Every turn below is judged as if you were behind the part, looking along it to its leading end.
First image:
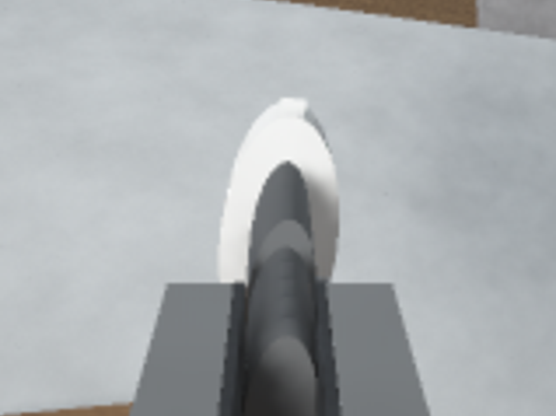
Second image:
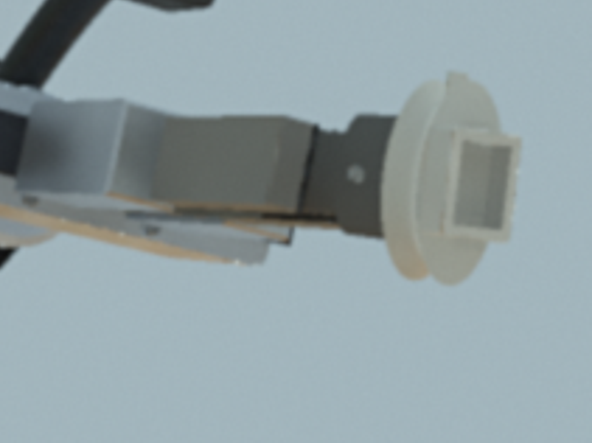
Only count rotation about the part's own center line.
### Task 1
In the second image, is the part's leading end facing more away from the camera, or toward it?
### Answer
toward
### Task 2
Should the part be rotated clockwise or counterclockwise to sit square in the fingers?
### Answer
counterclockwise
